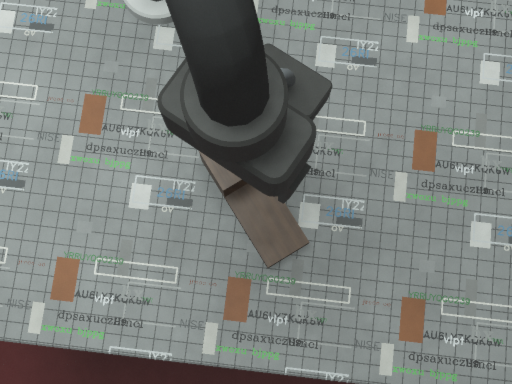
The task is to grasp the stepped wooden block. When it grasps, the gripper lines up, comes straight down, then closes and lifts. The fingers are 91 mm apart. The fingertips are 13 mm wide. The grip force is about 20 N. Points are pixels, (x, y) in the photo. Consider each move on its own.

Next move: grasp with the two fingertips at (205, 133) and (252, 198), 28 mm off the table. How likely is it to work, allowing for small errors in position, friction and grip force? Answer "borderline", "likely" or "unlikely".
likely

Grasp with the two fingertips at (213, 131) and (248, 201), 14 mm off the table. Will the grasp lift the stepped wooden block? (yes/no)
yes

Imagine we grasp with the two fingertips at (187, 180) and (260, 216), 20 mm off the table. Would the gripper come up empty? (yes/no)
yes

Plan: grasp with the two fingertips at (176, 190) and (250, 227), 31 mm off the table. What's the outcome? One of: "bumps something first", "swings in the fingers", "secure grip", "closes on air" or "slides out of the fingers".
closes on air

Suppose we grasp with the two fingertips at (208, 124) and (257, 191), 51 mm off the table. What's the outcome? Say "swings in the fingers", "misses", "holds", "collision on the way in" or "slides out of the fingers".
misses

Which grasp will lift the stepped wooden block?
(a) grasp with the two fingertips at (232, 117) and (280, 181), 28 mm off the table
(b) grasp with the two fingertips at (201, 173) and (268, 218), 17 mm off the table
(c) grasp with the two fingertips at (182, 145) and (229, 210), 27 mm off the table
(a)

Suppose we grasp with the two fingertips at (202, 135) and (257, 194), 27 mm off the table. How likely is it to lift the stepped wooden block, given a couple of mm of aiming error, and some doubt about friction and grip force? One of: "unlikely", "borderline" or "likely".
likely

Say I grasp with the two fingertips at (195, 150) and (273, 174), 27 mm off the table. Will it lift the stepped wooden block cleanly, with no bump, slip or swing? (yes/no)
yes

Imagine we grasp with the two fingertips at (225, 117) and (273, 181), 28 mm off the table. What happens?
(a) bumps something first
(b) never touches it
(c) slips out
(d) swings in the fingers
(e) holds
e
